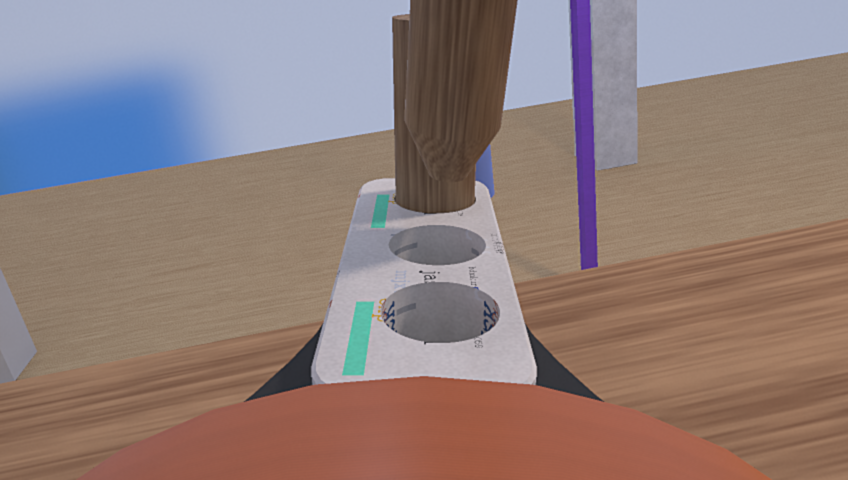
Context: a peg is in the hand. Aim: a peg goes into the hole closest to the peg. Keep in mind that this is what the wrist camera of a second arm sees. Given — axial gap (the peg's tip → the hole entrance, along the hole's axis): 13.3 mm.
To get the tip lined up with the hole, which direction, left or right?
left

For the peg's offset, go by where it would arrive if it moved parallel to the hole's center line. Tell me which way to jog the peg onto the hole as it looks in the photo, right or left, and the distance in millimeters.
Left, 2.2 millimeters

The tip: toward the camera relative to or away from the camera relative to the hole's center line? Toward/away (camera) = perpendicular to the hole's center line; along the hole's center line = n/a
away

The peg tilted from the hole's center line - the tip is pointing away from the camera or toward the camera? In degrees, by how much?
away, 7 degrees

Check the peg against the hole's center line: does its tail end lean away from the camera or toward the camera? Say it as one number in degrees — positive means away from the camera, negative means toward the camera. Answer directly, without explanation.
-7

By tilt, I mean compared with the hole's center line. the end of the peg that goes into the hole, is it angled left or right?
left

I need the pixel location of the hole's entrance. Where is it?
(437, 243)

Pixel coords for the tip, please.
(447, 173)

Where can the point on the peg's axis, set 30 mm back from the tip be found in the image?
(460, 38)

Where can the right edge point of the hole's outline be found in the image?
(485, 244)

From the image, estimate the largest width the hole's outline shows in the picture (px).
97 px

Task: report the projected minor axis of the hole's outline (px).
40 px

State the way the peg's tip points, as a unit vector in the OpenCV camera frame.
[-0.06, 0.85, 0.52]

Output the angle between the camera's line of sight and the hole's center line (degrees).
65 degrees

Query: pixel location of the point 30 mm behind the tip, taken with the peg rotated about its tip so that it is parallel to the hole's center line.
(450, 34)

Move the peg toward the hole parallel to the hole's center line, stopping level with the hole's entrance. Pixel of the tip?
(446, 228)

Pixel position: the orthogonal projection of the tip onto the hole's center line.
(437, 186)
